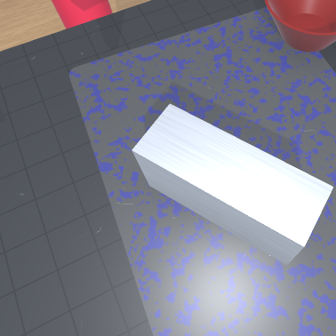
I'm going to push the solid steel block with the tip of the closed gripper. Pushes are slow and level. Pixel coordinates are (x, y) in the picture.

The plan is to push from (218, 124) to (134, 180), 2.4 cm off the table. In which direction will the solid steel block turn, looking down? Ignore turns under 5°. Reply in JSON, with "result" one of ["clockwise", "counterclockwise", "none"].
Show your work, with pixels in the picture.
In the picture, it goes mostly left.
The center of mass is at (229, 186). Projected to the push's height, it's at (229, 191).
The push's line passes above the center of mass.
Pushing left, above the center of mass, turns it counterclockwise.
Answer: {"result": "counterclockwise"}
